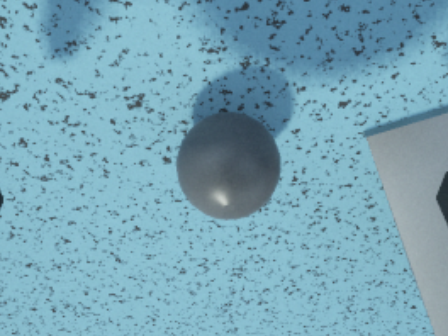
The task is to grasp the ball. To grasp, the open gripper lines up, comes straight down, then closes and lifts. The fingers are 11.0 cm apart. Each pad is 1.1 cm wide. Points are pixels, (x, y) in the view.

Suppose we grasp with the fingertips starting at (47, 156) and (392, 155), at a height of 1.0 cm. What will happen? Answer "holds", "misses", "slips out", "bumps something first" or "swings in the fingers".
holds
